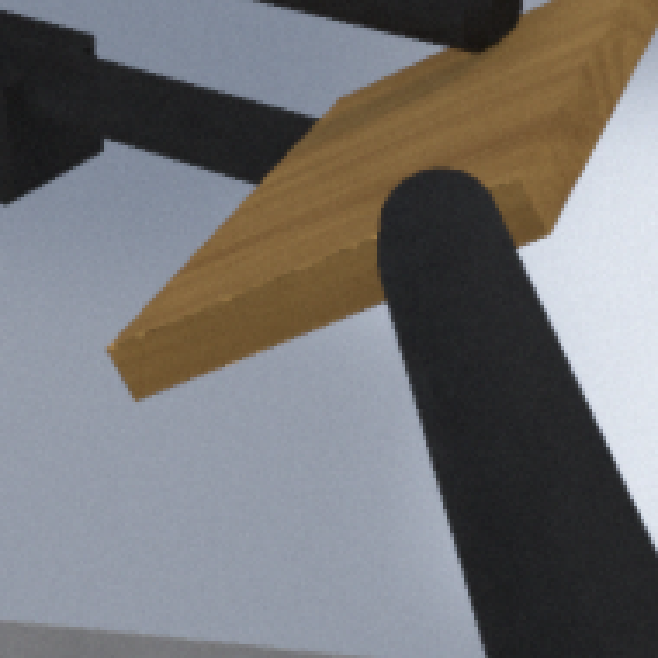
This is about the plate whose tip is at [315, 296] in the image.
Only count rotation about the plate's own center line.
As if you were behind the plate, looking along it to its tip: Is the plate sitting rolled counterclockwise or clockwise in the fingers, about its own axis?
Clockwise
